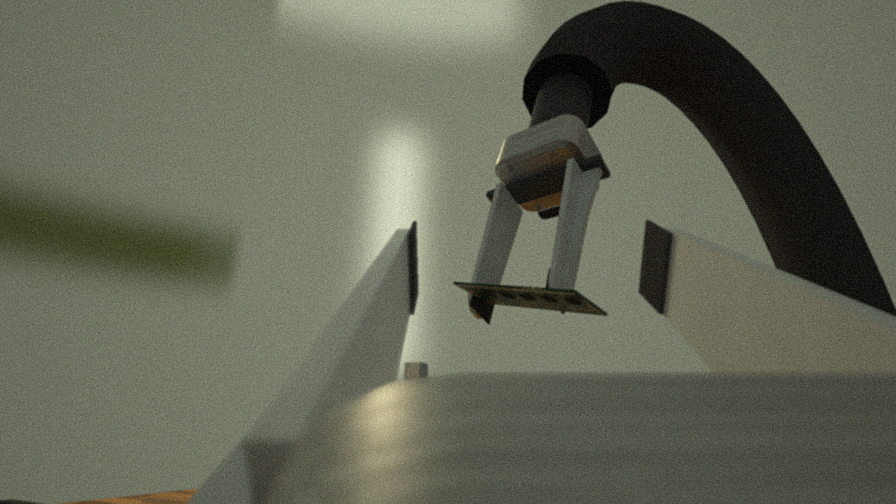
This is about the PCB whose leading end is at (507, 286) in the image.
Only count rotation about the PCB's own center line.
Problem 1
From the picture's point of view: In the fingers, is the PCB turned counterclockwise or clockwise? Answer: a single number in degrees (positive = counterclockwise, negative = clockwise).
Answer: -13
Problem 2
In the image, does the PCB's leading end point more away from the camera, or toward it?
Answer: toward
